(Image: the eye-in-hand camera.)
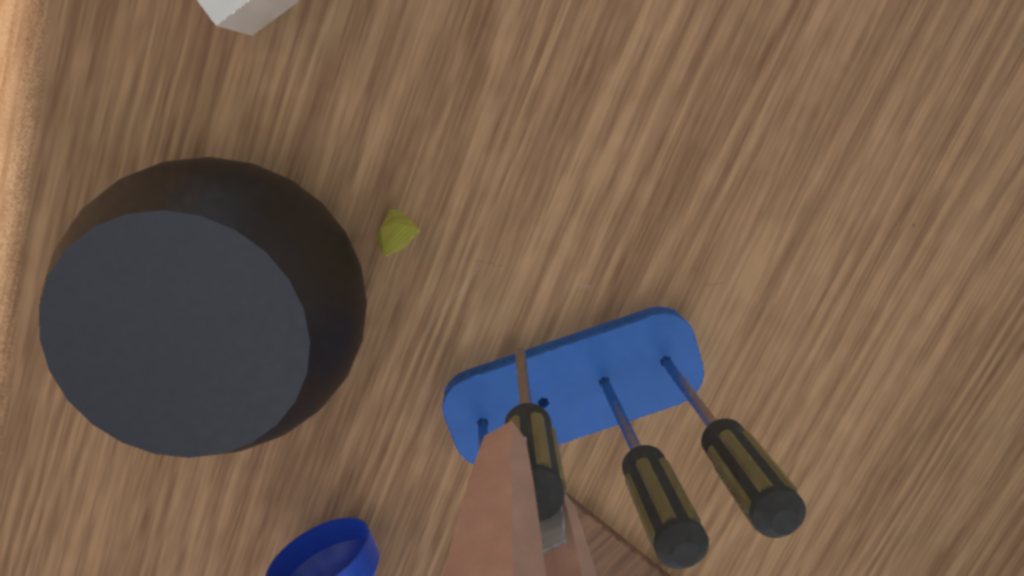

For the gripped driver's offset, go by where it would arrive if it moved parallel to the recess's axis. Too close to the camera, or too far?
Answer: Too close.
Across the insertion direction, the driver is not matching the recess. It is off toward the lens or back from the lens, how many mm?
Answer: Toward the lens, 21.0 mm.
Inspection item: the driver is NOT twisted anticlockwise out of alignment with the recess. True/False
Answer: False
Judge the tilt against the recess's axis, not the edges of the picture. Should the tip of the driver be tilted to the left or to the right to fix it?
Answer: The tip should be tilted to the left.
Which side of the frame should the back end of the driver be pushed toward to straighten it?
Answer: Right
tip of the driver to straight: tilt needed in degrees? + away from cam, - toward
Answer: -3°
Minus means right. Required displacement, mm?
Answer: -4.0 mm
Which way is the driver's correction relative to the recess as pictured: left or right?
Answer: Right
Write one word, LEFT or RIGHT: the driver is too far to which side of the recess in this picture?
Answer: LEFT
